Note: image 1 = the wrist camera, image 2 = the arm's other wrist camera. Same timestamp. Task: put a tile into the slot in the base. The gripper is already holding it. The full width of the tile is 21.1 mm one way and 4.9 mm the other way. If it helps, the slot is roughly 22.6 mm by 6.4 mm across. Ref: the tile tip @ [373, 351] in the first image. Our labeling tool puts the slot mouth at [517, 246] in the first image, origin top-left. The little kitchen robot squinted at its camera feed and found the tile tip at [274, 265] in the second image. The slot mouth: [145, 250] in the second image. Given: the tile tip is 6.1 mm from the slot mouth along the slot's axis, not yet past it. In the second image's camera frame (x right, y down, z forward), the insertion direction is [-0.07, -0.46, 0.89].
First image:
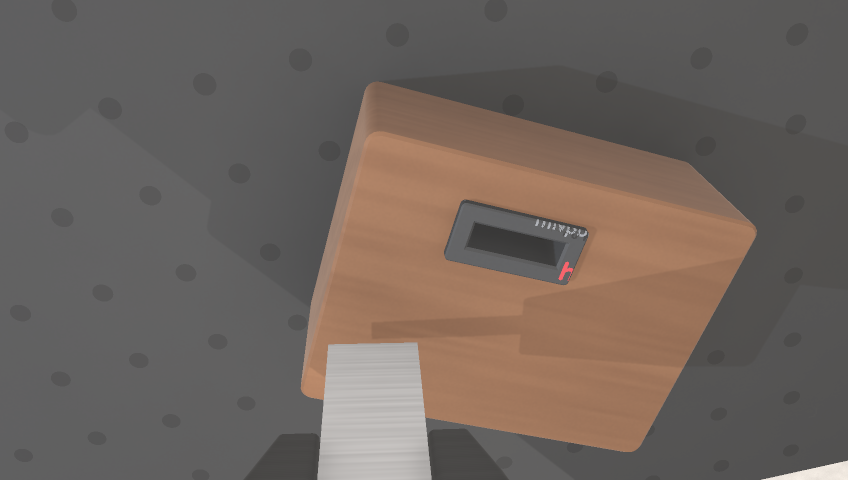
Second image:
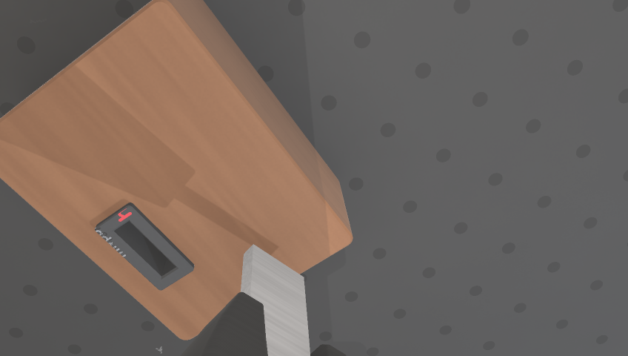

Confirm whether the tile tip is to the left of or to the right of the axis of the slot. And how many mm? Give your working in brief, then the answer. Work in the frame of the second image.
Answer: Tip at [274, 265], slot at [145, 250]
Gap along the axis ≈ 6.1 mm
Pushed straight in, it lands at [274, 254]
Its miss has a component of 127.6 px to the right
Scale that way ≈ 3.07 px/mm
Offset = 127.6 / 3.07 = 41.6 mm
Answer: Right, 41.6 mm
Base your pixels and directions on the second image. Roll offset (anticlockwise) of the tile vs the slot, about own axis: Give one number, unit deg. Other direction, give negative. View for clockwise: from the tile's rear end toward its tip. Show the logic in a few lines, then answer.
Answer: Across its tip, its midline runs from [248, 248] to [298, 281]
Matched to the slot, that would run from [254, 243] to [292, 285]
So it's rolled about 15° anticlockwise
Answer: 15
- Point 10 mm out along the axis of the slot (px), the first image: [525, 267]
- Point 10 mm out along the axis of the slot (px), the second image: [138, 269]
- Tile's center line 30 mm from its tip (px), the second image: [274, 331]
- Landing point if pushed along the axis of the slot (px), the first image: [372, 336]
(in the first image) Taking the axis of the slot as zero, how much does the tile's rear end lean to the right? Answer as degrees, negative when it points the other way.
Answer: 0
